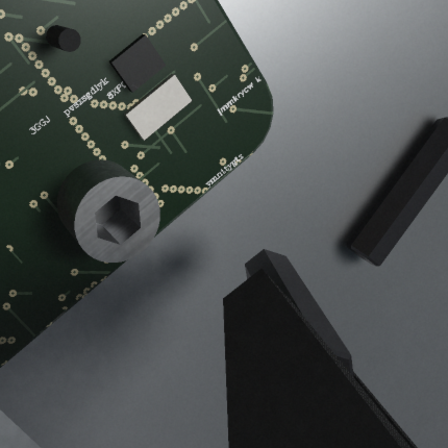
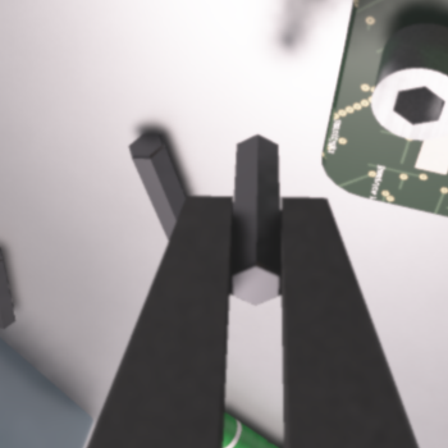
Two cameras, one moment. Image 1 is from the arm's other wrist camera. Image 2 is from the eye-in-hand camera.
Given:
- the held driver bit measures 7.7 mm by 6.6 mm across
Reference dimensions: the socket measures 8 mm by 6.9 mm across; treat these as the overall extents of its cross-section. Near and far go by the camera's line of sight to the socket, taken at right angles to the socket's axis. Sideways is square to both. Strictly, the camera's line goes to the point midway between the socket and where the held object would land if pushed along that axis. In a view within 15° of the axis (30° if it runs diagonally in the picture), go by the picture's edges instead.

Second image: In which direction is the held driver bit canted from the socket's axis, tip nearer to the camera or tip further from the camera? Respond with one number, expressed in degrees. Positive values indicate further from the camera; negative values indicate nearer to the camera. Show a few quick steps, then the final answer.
If it were straight, the held driver bit would be seen about 48° from end-on
It's seen about 33° from end-on
Its rear end leans 48 - 33 = 15° nearer to the camera, so its tip points further from the camera
=> 15
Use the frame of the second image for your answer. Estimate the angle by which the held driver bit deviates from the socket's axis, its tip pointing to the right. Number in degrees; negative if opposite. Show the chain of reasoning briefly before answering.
Tip at (257, 152)
30 mm back along its center line: (255, 281)
If it were straight, that would be at (205, 310)
The difference has a component of 44.0 px to the right
At about 7.57 px/mm, that's 44.0 / 7.57 = 5.8 mm
Its rear end leans asin(5.8 / 30) = 11° that way, so its tip points to the left
=> -11
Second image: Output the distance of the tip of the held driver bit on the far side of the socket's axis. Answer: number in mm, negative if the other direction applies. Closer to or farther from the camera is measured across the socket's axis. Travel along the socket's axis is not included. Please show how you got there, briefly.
The second image: tip at (257, 152), socket at (418, 106)
The first image: tip at (266, 269), socket at (118, 220)
Let g be the gap along the axis, d the offset away from the second image's camera, and s the offset to the right in the second image
s ≈ -21.6 mm
In the second image it looks 10.5 mm out along the axis: 0.68 g + 0.73 d + 0.1 s = 10.5
In the first image it looks -10.9 mm across the axis (down is positive): -0.99 d - 0.14 s = -10.9
Solving: g = 3.5 mm, d = 14.1 mm
=> 14.1
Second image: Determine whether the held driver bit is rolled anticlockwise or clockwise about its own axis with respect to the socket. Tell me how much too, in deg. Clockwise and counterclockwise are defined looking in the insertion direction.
Anticlockwise, 5 deg
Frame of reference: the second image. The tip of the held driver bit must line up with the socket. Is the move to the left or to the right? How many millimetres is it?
Right, 21.6 mm
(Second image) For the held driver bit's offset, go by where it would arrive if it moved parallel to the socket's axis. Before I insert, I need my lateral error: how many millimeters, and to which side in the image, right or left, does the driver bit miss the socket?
21.6 mm, left
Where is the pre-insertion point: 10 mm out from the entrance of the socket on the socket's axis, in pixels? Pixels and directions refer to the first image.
(142, 244)
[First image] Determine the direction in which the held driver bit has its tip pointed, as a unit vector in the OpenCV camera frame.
[-0.01, -0.27, 0.96]
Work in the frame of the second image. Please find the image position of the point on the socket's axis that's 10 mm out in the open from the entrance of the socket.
(410, 155)
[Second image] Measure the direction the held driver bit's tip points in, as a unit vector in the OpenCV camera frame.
[0.02, -0.62, 0.78]
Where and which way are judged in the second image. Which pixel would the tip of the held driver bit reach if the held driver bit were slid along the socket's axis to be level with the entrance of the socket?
(262, 136)
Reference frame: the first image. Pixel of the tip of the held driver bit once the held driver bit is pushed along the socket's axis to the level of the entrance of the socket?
(254, 261)
